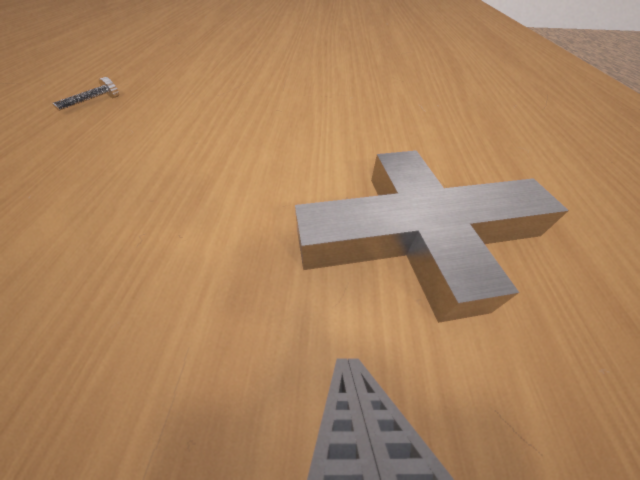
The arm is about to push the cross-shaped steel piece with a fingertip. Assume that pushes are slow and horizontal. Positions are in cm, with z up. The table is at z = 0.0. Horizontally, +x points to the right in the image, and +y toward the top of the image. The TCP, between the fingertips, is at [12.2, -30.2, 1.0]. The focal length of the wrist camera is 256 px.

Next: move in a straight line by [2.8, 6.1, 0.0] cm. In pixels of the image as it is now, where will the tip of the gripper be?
[399, 220]

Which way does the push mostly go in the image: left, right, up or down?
up

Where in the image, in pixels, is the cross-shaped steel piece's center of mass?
[425, 221]

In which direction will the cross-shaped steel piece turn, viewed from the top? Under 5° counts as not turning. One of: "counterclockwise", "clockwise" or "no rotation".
clockwise

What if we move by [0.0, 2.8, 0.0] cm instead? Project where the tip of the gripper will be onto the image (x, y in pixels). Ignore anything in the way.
[342, 285]

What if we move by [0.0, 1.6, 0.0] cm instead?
[344, 316]

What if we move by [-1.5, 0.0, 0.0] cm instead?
[298, 365]

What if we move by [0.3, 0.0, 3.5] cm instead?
[378, 324]

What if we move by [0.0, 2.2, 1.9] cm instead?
[348, 271]

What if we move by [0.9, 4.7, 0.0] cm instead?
[360, 245]
